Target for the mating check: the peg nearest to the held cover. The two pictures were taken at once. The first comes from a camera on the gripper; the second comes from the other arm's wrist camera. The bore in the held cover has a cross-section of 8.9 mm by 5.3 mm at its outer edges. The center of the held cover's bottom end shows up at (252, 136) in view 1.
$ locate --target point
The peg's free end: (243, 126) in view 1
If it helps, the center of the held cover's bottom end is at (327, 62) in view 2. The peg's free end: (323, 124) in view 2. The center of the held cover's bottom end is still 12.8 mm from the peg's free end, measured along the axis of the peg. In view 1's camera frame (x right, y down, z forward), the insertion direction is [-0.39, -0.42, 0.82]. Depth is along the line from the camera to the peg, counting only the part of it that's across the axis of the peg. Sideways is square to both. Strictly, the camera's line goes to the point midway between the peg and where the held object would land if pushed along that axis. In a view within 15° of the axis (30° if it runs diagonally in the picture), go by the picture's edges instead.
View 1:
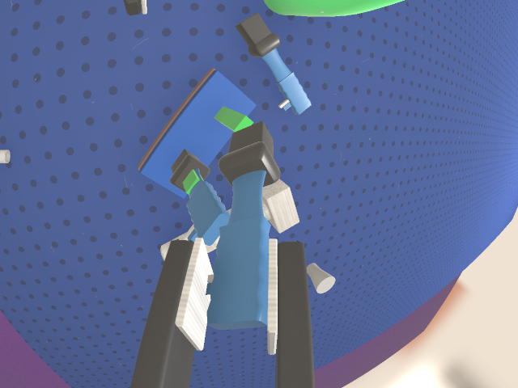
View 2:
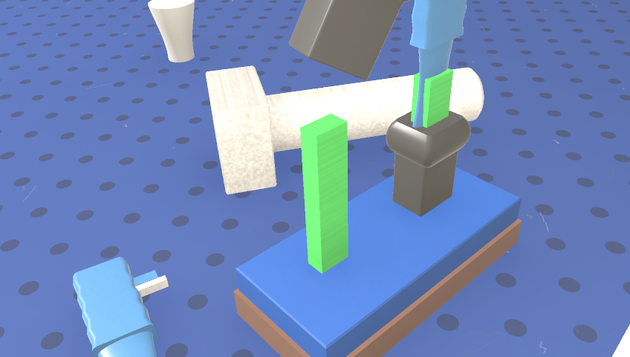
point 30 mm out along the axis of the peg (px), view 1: (273, 142)
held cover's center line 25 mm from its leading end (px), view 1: (248, 176)
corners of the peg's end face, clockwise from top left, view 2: (300, 127), (330, 113), (347, 121), (316, 136)
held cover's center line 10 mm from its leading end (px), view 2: (348, 13)
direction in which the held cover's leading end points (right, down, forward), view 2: [-0.40, 0.87, 0.28]
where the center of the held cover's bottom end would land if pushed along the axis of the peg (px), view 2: (328, 120)
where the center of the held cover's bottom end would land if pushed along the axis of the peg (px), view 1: (242, 130)

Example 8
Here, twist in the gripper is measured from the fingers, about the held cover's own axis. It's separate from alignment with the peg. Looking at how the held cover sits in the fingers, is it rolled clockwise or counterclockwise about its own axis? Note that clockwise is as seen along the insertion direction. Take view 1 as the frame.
counterclockwise

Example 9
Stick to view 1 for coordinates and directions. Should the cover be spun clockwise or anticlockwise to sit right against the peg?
anticlockwise

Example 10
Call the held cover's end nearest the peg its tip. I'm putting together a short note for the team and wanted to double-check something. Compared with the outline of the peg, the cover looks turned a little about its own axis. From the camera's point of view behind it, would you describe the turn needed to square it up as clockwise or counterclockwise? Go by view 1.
Counterclockwise

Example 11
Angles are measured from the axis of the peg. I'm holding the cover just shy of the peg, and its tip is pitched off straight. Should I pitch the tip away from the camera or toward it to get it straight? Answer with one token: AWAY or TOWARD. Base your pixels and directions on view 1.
TOWARD

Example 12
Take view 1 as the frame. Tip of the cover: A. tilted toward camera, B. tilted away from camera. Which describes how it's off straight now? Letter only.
B

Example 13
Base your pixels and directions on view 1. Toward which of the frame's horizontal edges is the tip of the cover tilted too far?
Toward the top edge

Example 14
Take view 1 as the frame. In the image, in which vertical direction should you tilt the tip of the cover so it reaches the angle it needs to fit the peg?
Down

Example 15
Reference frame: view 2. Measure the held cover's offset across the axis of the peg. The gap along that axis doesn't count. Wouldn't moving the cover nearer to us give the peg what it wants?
Yes

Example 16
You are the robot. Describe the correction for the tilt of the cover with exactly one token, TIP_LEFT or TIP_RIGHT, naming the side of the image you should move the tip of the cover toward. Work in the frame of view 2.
TIP_RIGHT

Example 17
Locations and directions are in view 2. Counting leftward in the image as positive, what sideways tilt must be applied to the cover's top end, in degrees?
26°
